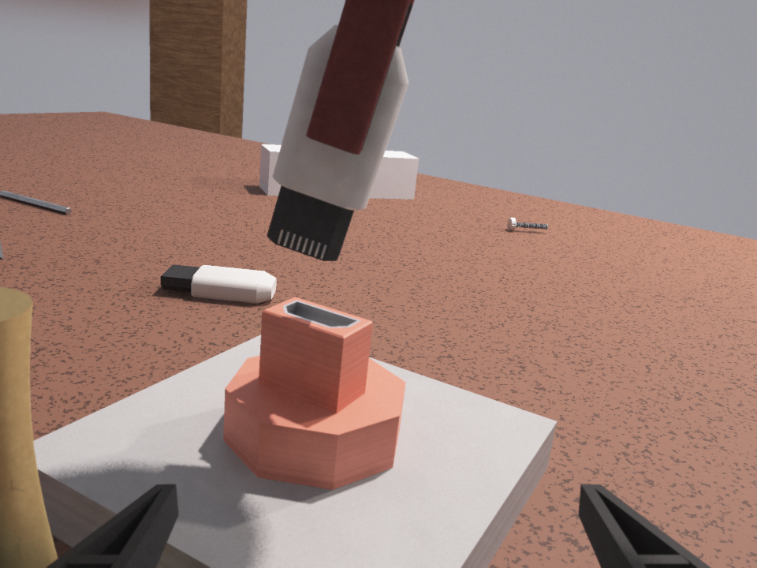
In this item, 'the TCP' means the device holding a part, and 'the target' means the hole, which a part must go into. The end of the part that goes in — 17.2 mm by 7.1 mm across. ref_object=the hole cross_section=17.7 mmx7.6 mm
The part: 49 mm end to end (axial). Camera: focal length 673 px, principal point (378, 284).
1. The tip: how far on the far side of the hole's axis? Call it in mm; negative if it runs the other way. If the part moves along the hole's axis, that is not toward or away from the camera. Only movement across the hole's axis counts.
0.6
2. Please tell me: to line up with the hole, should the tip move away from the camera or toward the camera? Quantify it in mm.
0.6 mm toward
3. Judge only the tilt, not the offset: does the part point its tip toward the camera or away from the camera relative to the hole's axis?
away
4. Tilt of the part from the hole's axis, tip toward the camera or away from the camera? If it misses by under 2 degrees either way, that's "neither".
away
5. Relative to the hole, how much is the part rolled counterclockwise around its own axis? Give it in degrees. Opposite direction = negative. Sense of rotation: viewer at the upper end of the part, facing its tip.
25
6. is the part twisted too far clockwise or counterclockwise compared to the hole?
counterclockwise
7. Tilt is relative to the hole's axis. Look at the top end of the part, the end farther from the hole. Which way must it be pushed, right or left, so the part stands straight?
Left
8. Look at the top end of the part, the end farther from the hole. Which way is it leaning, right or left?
Right
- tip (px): (302, 248)
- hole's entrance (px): (317, 315)
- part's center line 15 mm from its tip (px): (320, 188)
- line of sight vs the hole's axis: 68 degrees
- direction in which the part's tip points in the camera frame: [-0.32, 0.87, 0.37]
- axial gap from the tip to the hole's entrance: 16.2 mm
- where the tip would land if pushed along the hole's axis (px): (297, 312)
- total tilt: 13 degrees
